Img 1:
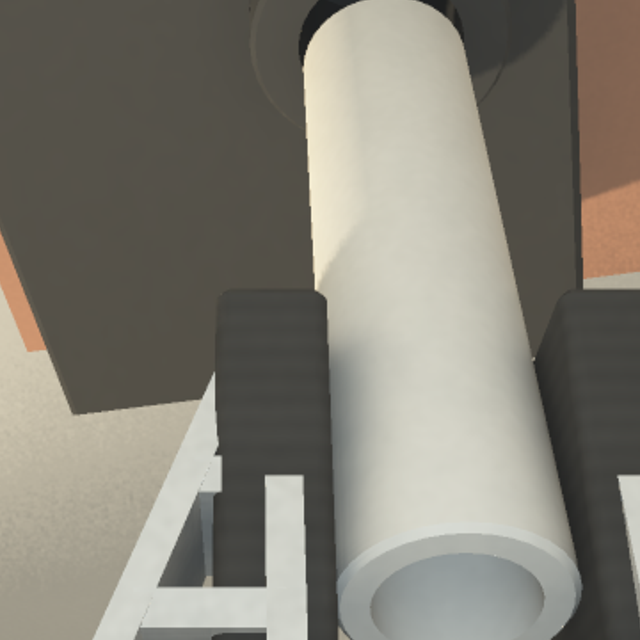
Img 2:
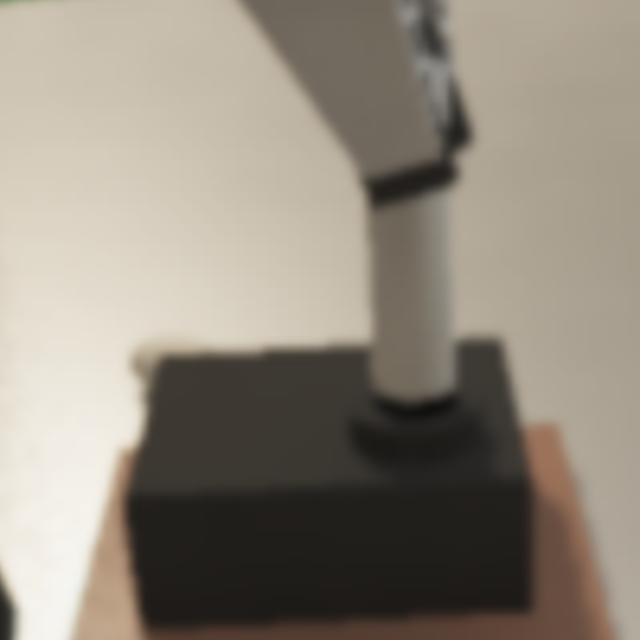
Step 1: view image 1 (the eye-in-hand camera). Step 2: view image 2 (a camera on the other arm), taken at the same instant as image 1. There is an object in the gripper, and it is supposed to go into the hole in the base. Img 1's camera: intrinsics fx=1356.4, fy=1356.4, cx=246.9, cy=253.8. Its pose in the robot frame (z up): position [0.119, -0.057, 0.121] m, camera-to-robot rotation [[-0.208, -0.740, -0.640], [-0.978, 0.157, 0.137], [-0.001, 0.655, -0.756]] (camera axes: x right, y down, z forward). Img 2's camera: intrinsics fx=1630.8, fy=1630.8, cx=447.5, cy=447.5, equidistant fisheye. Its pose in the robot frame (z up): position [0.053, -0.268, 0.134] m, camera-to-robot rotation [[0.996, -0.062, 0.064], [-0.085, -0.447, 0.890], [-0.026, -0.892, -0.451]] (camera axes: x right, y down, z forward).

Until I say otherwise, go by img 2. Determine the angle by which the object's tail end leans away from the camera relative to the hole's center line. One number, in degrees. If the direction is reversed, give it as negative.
0
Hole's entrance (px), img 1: (380, 45)
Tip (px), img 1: (384, 67)
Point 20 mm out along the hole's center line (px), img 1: (404, 214)
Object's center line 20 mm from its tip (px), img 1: (408, 244)
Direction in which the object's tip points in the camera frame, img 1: [0.00, -0.65, 0.76]
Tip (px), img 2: (414, 381)
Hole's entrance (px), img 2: (415, 400)
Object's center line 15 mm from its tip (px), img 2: (410, 283)
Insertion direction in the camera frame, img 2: [0.03, 0.89, 0.45]
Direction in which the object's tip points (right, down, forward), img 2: [0.03, 0.89, 0.45]
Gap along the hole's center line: 3 mm
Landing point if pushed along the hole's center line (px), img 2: (415, 400)
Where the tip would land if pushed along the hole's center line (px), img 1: (381, 45)
